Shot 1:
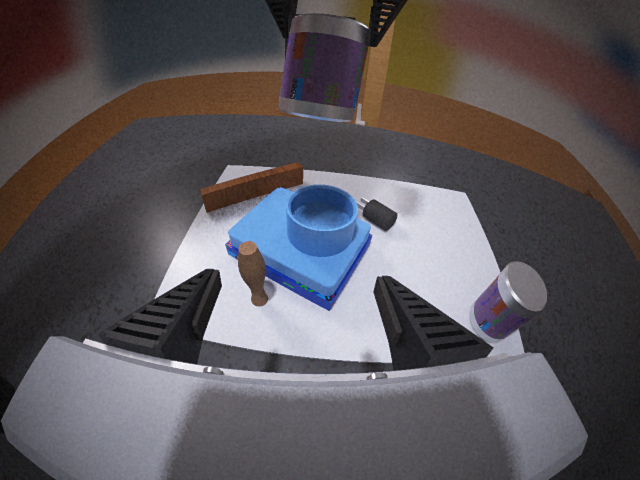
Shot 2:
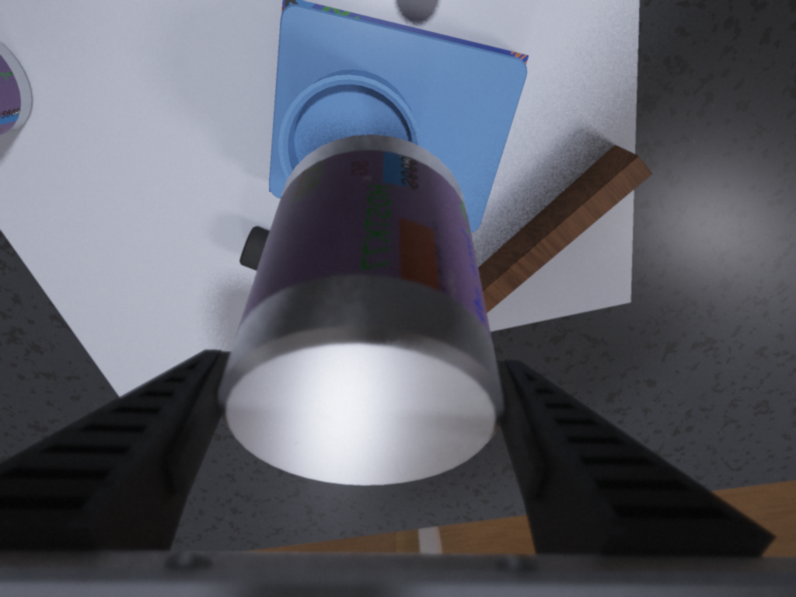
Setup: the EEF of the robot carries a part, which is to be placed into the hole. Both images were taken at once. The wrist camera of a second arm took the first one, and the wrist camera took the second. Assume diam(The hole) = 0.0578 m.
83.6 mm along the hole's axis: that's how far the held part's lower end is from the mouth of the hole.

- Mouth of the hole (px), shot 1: [322, 205]
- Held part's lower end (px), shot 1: [315, 114]
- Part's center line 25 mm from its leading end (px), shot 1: [321, 81]
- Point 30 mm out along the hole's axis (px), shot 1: [324, 177]
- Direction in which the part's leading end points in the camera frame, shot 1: [-0.16, 0.81, 0.56]
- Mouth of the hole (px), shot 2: [350, 153]
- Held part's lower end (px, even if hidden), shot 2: [373, 219]
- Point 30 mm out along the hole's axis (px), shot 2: [346, 170]
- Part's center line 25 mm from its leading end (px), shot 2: [370, 273]
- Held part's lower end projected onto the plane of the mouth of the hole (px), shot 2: [375, 156]
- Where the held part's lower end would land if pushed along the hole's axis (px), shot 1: [310, 201]
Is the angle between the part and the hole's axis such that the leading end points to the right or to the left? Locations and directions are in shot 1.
Left
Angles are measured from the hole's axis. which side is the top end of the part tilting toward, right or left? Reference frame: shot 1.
right
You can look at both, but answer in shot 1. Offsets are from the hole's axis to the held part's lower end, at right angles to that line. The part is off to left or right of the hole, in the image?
Left
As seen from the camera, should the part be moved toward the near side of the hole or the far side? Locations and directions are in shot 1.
near
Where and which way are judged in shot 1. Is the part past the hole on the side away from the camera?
Yes
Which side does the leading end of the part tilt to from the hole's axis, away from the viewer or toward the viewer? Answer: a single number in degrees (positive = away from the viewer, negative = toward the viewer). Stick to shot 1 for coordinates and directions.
-14
